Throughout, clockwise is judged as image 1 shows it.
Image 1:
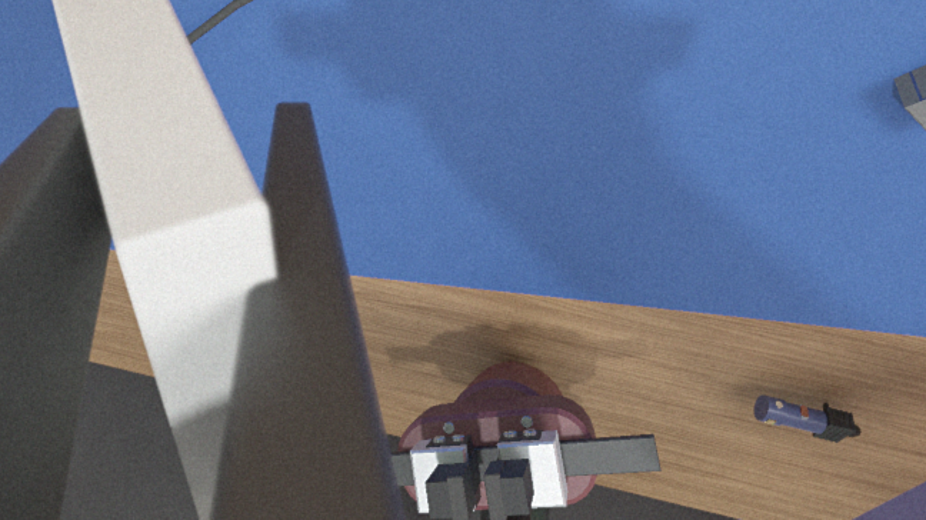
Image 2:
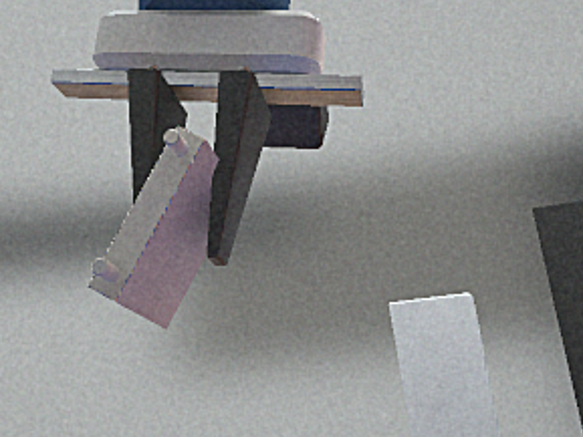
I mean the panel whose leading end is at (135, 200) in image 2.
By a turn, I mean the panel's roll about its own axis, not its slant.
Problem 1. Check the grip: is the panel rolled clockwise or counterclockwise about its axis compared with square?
Counterclockwise
